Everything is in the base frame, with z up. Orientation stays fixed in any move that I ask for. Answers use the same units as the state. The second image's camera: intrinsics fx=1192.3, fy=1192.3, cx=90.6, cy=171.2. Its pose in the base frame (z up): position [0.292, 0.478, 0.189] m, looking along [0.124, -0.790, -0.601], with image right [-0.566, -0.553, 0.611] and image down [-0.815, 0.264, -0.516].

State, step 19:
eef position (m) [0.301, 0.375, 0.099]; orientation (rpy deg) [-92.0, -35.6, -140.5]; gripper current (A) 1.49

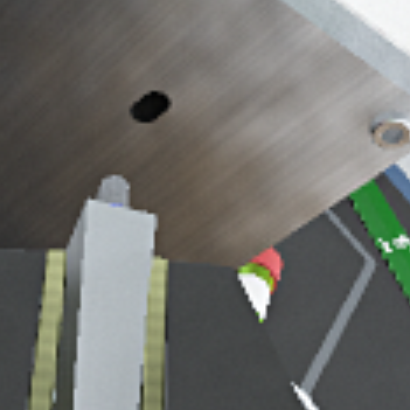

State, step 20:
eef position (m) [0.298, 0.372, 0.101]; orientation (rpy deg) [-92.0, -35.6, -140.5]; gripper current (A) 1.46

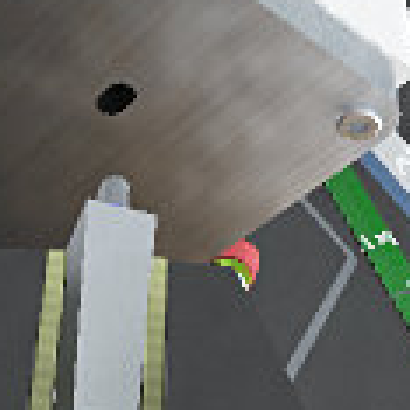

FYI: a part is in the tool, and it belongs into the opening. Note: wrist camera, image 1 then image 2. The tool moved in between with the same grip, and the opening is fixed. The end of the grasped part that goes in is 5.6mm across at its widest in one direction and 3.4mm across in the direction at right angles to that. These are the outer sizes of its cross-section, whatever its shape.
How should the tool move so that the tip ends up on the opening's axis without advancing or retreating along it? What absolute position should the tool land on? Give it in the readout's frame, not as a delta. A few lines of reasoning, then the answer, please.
Now at [0.298, 0.372, 0.101]
Move by [0.000, 0.000, -0.001]
x: 0.298 + 0.000 = 0.298
y: 0.372 + 0.000 = 0.372
z: 0.101 - 0.001 = 0.100
=> [0.298, 0.372, 0.100]

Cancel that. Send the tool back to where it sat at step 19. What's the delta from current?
[0.003, 0.003, -0.002]

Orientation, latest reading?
[-92.0, -35.6, -140.5]
